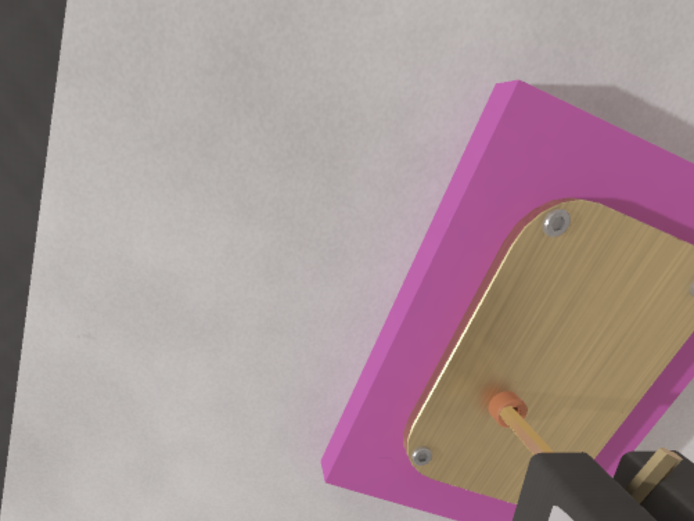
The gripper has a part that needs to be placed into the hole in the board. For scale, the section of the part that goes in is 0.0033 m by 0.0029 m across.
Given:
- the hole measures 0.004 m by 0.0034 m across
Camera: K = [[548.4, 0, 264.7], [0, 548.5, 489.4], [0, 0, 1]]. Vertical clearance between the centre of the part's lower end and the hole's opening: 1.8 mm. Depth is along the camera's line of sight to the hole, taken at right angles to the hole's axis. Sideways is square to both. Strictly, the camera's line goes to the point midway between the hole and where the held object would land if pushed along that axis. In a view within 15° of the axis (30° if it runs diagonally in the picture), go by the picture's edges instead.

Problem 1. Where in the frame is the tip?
(506, 412)
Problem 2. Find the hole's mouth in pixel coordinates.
(512, 414)
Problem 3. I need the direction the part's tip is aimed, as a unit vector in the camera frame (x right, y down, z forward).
[-0.04, -0.57, 0.82]
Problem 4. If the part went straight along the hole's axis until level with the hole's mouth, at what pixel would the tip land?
(503, 408)
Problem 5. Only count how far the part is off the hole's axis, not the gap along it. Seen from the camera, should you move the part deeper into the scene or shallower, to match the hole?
Deeper
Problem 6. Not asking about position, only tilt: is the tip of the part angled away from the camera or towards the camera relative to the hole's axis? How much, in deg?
Towards, 2°
